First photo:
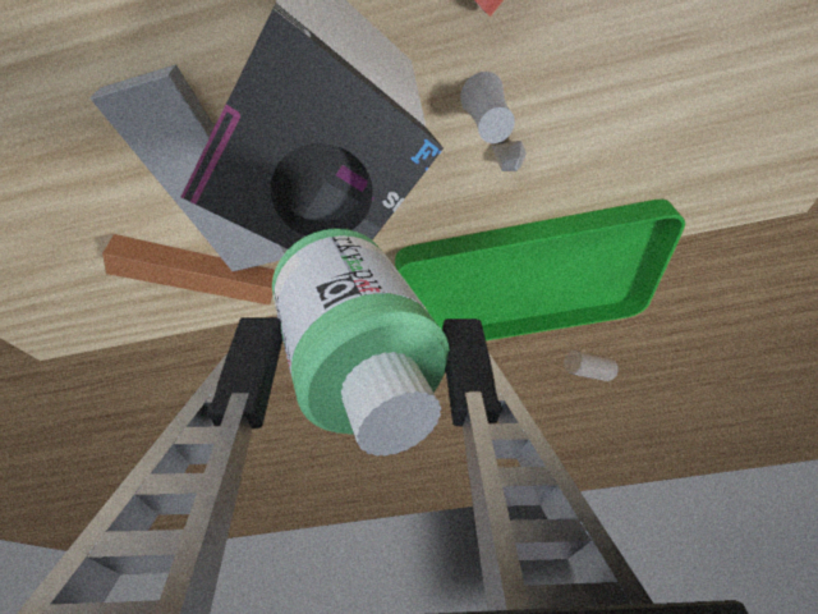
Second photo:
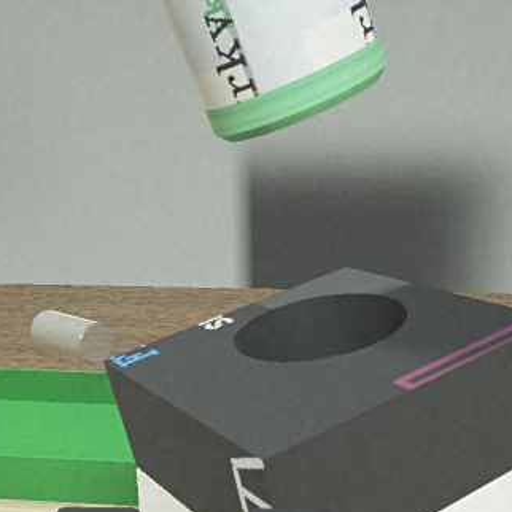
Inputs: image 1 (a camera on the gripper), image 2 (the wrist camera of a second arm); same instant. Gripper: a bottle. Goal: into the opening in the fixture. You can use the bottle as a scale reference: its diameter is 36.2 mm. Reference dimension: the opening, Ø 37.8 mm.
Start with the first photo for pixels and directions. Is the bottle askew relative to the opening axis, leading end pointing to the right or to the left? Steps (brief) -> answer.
Leading end at (332,280)
50 mm back along its center line: (386,394)
If it were straight, that would be at (348,415)
The difference has a component of 39.4 px to the right
At about 4.63 px/mm, that's 39.4 / 4.63 = 8.5 mm
Its back end leans asin(8.5 / 50) = 10° that way, so its leading end points to the left
So: left
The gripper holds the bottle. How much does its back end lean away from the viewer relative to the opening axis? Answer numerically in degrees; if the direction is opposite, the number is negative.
-5
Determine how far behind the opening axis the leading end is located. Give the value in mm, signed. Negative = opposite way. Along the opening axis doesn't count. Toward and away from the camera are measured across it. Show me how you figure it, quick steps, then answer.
The first photo: leading end at (332,280), opening at (323,194)
The second photo: leading end at (302,107), opening at (319,325)
Let g be the gap along the axis, d the offset away from the first photo's camera, and s the offset to the right in the first photo
s ≈ -0.6 mm
In the first photo it looks 26.0 mm out along the axis: 0.41 g + 0.91 d = 26.0
In the second photo it looks 42.4 mm out along the axis: 0.94 g + 0.32 d + 0.12 s = 42.4
Solving: g = 41.9 mm, d = 9.7 mm
So: +9.7
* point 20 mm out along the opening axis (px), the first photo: (326,219)
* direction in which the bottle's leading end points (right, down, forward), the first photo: [-0.38, -0.54, 0.75]
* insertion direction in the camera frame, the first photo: [-0.21, -0.63, 0.75]
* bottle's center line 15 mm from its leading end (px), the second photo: (274,27)
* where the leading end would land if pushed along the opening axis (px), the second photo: (333,308)
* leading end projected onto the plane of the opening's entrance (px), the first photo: (324,217)
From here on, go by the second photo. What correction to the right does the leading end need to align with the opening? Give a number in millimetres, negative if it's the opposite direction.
-3.7
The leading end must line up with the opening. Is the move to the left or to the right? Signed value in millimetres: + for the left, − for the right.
+3.7
